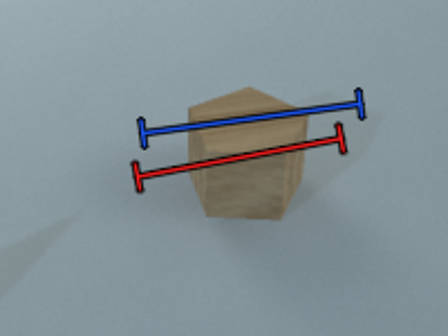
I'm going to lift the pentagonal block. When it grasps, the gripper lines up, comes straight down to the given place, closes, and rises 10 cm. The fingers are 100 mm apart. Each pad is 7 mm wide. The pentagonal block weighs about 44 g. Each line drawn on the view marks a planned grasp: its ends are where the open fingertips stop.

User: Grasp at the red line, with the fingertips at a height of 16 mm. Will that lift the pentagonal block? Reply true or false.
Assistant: true
